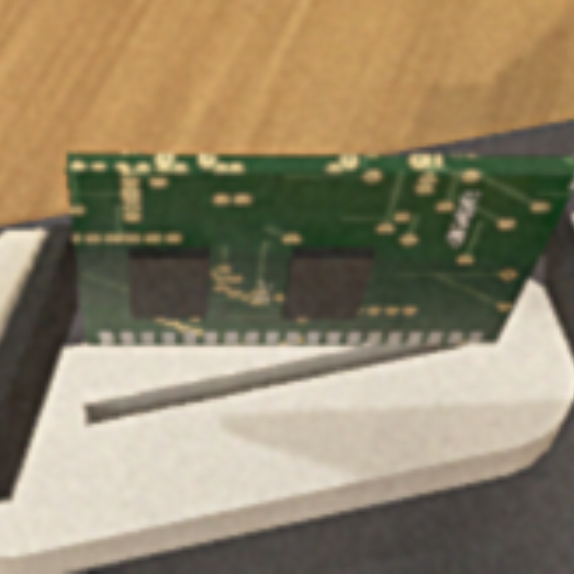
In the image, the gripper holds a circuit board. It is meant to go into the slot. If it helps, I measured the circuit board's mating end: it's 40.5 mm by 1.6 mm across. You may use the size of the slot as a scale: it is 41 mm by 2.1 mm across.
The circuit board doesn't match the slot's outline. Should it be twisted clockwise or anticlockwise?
anticlockwise
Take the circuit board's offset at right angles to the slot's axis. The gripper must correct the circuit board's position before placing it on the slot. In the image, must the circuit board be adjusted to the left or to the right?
To the left
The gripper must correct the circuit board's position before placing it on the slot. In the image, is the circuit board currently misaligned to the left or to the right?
To the right
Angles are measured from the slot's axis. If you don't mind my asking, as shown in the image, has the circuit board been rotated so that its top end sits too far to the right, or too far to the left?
Its top end sits 4° too far to the right.
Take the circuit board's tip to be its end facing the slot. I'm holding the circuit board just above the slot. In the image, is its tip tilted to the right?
No
